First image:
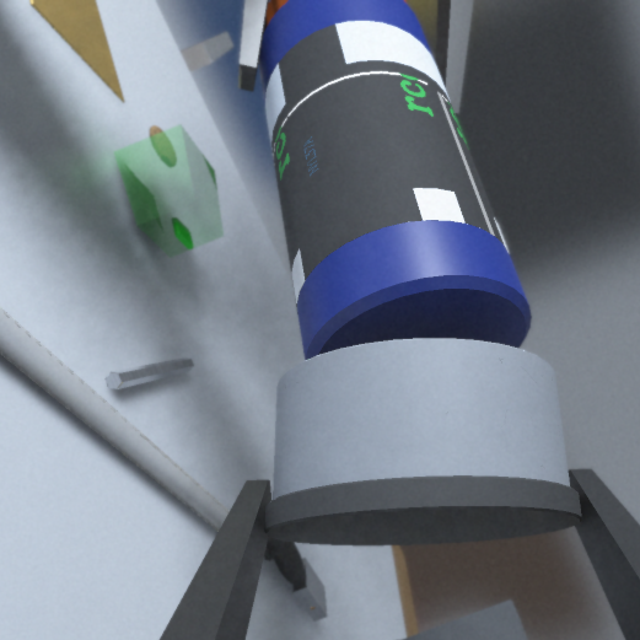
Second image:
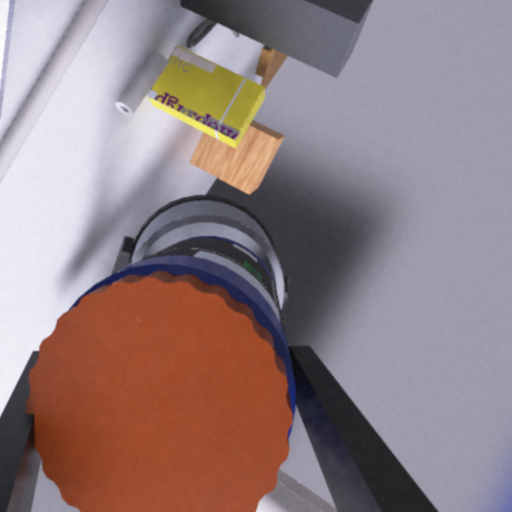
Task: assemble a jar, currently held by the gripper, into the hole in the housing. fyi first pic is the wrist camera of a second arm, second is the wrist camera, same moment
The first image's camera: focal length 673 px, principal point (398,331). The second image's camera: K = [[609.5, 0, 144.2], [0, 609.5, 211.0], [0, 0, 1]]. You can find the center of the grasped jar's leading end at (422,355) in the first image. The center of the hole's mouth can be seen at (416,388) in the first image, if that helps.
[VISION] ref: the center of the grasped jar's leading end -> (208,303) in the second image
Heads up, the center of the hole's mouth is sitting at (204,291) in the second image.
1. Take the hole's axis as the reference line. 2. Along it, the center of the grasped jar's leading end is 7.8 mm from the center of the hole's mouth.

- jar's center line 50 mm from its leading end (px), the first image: (381,204)
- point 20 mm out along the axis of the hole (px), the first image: (412,312)
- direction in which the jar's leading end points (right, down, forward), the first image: [0.21, 0.82, -0.53]
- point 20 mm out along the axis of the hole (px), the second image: (206,309)
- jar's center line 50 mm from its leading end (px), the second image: (195,329)
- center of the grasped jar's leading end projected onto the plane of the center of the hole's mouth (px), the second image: (207,296)
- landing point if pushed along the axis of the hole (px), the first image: (423,385)
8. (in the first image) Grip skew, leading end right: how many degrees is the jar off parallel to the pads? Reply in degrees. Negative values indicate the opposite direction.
11
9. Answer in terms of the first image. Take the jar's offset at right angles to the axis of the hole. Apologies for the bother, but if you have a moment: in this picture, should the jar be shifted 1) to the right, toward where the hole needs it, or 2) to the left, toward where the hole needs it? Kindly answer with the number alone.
2
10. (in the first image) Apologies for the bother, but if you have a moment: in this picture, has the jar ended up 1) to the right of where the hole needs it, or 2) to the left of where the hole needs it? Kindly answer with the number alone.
1
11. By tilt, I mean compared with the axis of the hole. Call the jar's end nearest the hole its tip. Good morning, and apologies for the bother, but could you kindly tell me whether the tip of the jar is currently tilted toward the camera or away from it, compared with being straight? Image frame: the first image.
Toward
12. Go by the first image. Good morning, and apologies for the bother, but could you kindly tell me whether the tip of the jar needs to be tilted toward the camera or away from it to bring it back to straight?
Away
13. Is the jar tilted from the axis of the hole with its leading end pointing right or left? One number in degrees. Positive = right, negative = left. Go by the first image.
10
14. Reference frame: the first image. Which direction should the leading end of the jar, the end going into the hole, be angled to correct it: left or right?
left
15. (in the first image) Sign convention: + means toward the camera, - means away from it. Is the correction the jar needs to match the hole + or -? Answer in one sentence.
The correction is -.
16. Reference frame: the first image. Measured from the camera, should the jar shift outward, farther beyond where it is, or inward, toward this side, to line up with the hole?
Outward
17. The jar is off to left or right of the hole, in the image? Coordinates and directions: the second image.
Right
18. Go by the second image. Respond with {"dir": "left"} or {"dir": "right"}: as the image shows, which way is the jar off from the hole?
{"dir": "right"}
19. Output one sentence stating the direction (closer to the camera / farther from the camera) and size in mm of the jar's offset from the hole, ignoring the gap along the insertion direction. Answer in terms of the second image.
The jar is 2.6 mm farther from the camera.
